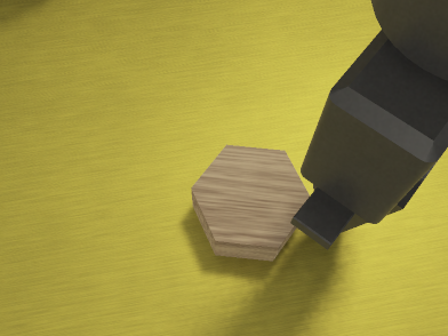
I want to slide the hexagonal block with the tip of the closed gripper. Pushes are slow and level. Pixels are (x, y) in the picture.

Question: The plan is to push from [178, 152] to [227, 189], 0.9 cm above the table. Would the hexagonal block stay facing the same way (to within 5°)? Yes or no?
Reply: Yes
